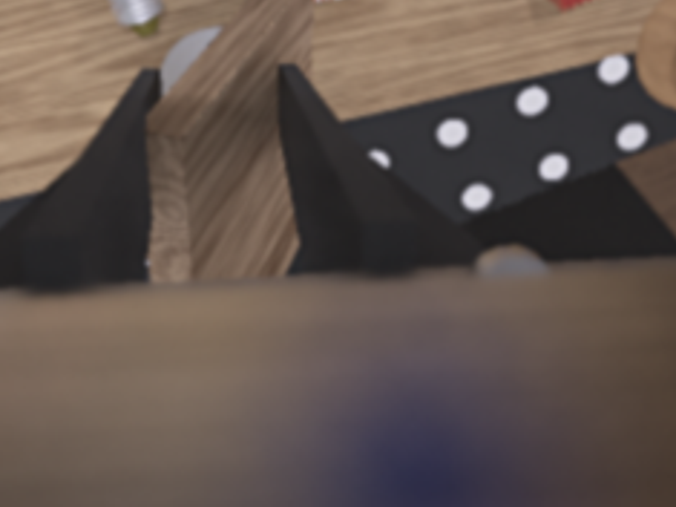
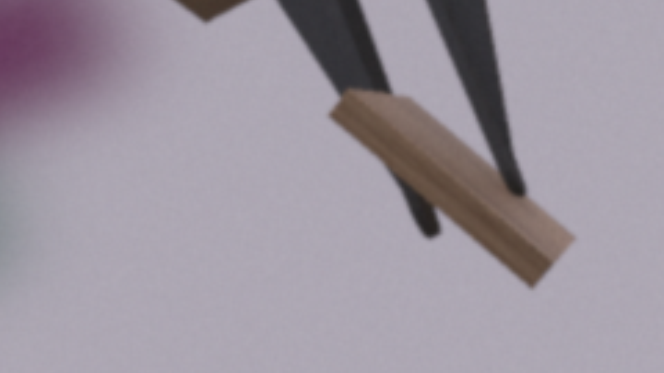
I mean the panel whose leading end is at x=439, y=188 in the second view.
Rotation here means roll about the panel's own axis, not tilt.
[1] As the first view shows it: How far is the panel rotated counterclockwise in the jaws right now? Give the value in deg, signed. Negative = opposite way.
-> -25.0
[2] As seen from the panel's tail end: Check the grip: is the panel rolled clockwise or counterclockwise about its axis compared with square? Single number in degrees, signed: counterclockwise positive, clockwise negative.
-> -25.0
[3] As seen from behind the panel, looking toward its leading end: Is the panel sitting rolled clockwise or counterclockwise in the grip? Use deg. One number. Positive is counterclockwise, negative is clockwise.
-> -25.0
